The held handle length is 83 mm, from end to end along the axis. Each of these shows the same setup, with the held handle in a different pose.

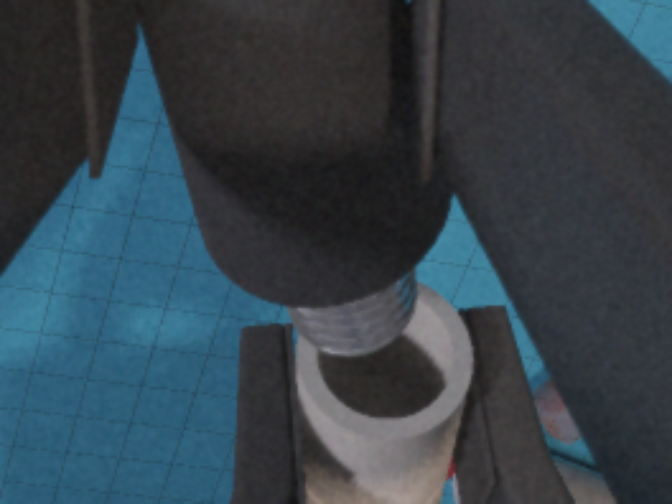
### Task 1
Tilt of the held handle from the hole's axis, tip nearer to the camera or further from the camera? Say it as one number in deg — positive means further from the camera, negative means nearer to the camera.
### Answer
+2
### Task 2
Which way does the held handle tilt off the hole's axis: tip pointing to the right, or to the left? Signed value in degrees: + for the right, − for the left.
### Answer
+12
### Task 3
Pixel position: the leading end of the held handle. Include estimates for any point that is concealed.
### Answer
(354, 296)
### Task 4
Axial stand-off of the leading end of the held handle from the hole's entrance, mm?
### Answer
12 mm

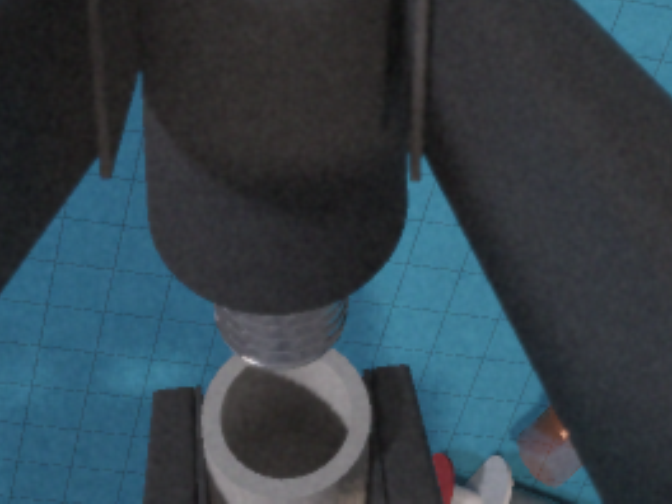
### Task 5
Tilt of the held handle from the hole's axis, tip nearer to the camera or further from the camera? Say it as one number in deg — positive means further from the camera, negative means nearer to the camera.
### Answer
0
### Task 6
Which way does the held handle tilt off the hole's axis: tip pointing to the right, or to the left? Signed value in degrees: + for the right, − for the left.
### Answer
0
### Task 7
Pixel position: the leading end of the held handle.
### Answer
(282, 311)
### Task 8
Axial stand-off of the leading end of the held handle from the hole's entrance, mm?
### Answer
25 mm

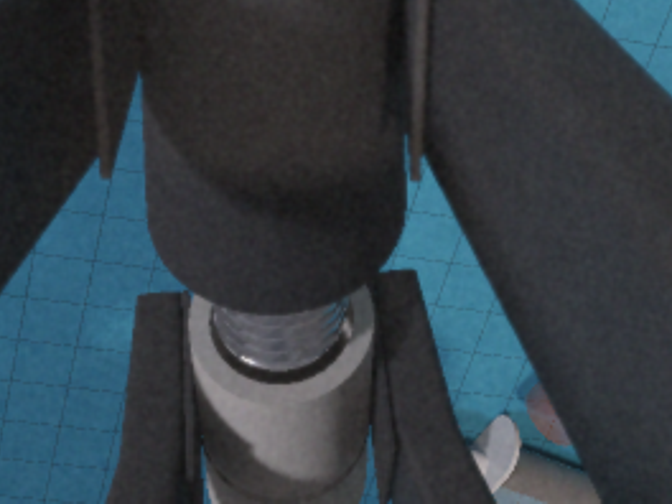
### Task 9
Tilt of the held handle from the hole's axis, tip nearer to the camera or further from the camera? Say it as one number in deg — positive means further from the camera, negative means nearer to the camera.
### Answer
0
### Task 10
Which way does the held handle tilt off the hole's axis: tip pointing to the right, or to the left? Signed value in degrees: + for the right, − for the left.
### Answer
0
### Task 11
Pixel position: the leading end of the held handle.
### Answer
(280, 311)
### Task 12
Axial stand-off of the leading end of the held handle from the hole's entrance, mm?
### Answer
2 mm

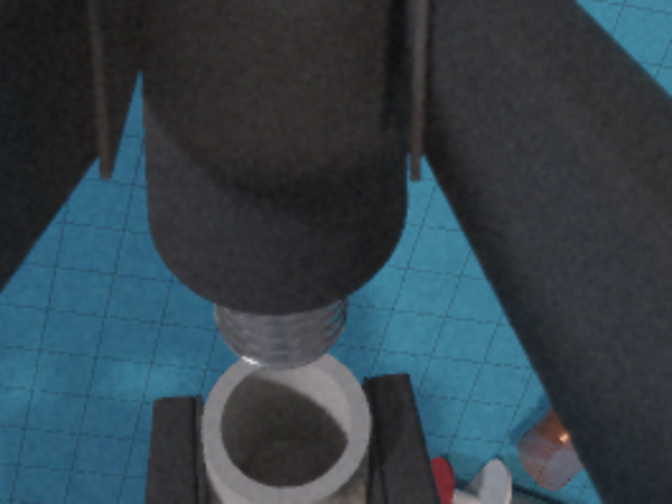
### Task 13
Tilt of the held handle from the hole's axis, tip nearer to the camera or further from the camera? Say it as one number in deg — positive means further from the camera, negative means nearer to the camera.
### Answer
0
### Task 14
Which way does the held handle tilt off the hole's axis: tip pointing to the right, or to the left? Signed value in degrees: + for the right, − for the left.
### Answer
0
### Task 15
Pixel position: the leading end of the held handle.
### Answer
(282, 311)
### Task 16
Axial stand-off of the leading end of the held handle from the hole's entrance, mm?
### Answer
27 mm

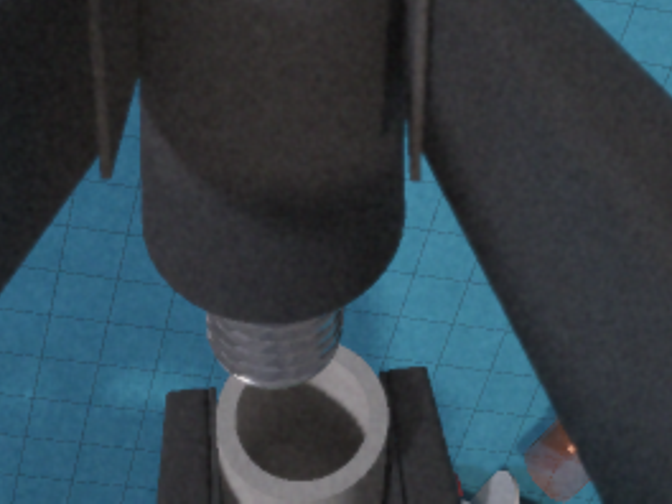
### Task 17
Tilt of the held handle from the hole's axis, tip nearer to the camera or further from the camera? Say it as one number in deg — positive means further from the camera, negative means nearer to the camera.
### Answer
-2
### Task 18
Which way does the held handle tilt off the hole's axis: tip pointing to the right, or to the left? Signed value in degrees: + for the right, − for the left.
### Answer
-1
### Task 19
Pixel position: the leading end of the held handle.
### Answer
(275, 330)
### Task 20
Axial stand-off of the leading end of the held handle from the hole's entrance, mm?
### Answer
22 mm

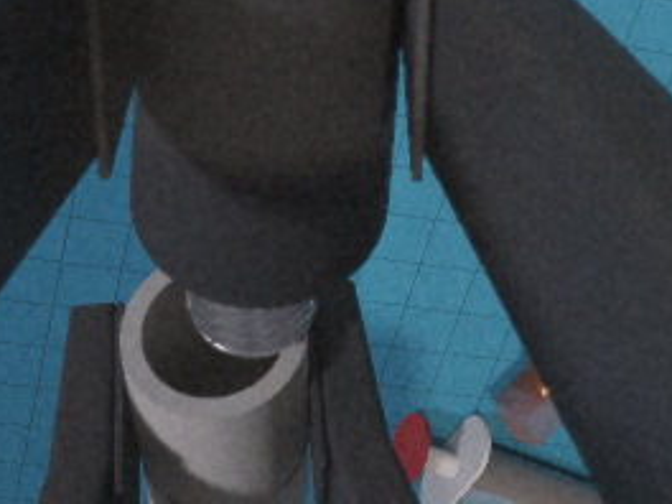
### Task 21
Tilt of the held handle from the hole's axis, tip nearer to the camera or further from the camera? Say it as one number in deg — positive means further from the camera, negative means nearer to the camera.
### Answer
+2
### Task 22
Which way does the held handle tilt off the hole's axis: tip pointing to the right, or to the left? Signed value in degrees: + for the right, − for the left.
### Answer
-4
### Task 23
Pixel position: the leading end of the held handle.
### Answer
(253, 298)
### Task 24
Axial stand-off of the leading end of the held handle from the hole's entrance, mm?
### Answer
2 mm

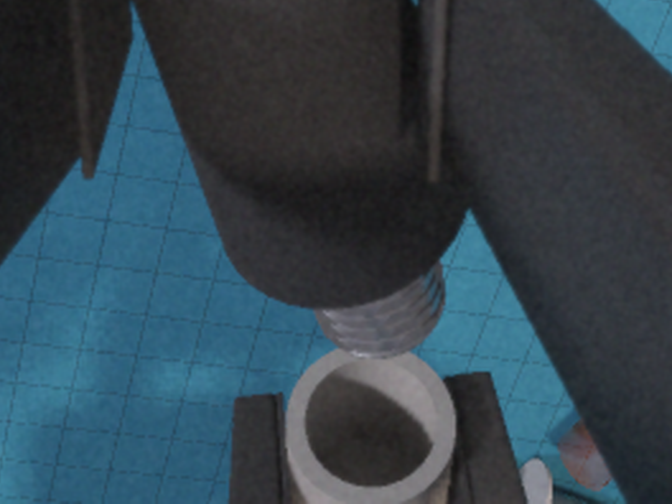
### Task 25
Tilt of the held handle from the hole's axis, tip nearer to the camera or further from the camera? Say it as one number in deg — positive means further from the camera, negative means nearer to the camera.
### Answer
+2
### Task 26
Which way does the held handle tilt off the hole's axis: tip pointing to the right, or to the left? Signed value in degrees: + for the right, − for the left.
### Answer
+13
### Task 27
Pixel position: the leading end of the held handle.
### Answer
(382, 299)
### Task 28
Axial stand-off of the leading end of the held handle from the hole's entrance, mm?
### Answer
26 mm

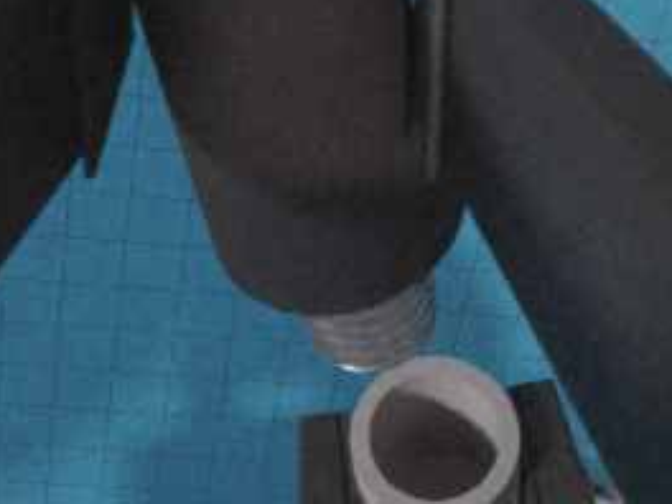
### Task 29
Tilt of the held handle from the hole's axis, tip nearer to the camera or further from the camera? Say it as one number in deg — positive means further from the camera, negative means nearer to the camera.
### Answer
-1
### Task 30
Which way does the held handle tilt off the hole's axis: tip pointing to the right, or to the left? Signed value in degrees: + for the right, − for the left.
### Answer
+6
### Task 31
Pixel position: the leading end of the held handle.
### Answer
(374, 313)
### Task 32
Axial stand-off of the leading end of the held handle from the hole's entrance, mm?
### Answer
28 mm
